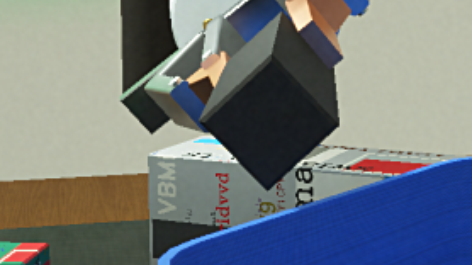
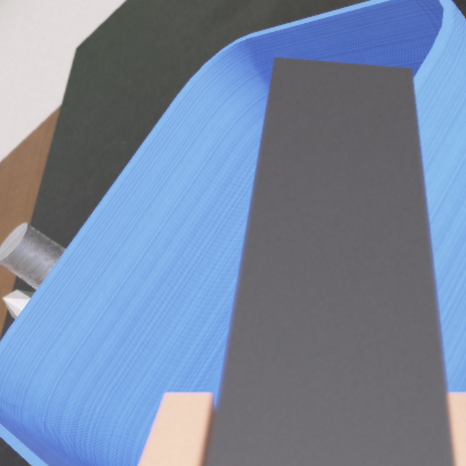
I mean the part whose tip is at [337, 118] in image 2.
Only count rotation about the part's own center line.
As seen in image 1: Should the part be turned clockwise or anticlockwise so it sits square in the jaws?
clockwise
